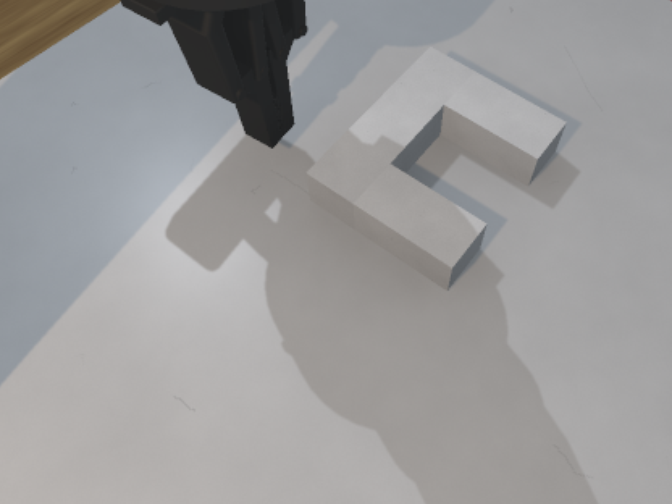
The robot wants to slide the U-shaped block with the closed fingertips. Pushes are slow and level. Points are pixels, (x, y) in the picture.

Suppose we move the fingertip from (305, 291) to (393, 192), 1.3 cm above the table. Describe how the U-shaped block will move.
It slides along with almost no turn.
